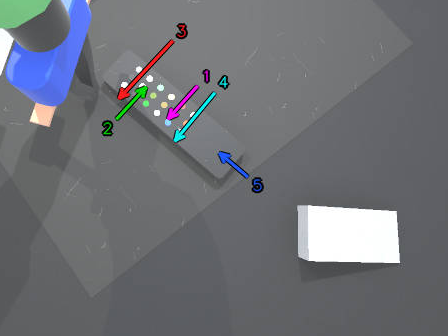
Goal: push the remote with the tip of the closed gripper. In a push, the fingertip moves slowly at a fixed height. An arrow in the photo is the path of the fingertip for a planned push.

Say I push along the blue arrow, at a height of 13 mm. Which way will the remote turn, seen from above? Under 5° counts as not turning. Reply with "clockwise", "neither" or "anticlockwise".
neither
